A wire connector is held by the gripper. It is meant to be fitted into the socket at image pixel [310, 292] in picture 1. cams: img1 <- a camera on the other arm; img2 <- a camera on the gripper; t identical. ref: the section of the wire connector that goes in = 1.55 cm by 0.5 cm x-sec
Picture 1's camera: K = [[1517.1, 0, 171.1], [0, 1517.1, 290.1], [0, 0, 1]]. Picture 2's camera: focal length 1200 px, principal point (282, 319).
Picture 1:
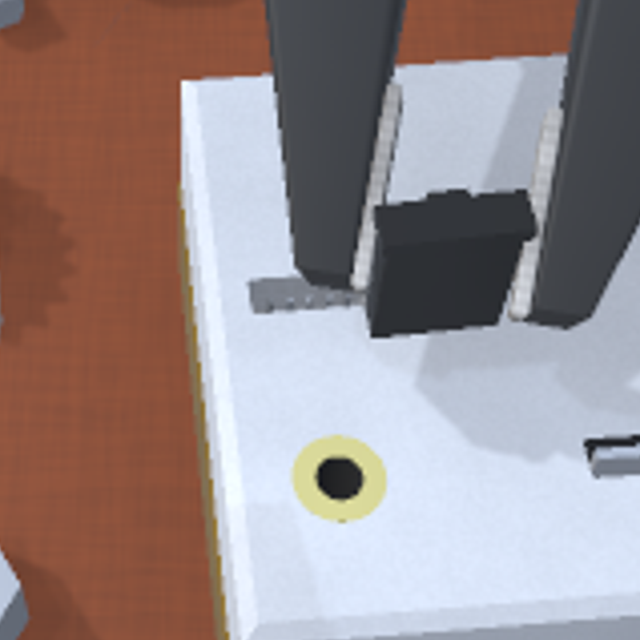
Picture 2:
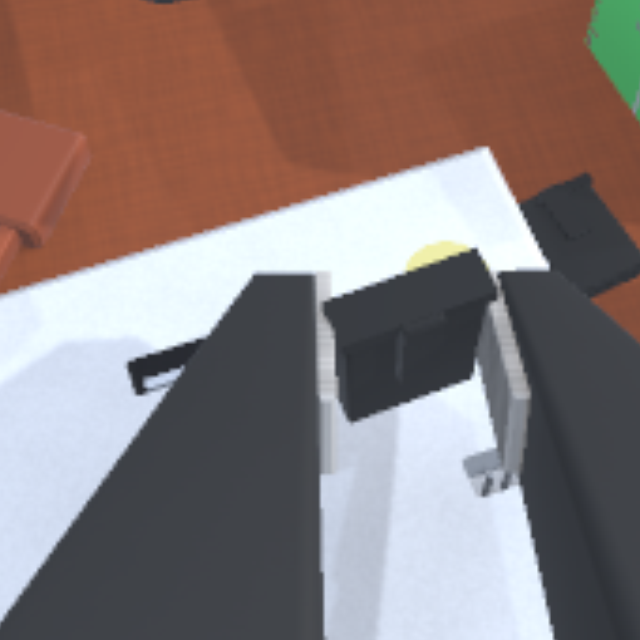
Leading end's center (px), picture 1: (431, 315)
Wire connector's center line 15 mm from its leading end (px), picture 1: (448, 245)
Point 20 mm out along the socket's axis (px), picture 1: (322, 200)
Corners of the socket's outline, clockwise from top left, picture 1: (247, 279), (368, 270), (375, 305), (251, 314)
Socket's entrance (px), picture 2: (530, 458)
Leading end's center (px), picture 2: (403, 383)
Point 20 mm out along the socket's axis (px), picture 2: (555, 386)
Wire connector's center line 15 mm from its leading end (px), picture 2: (408, 321)
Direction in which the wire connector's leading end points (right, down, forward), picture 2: [0.06, 0.47, 0.88]
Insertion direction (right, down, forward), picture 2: [0.06, 0.47, 0.88]
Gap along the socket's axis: 9.2 mm
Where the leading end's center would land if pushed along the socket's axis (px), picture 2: (400, 415)
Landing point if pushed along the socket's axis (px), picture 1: (421, 354)
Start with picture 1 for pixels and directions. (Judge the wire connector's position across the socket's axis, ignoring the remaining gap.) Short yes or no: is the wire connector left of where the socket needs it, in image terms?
No
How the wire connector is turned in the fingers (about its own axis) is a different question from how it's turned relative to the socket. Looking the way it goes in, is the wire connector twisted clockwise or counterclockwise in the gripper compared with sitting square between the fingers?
It's twisted counterclockwise in the gripper.
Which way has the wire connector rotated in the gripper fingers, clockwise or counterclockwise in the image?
Counterclockwise
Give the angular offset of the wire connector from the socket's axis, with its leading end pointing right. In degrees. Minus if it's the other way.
0.0
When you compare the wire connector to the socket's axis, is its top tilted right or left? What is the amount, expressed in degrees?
0.0 degrees
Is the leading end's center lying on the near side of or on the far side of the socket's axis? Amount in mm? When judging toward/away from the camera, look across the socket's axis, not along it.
6.0 mm to the near side
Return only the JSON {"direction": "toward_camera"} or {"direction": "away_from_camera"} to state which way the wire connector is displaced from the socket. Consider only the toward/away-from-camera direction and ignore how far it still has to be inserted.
{"direction": "toward_camera"}
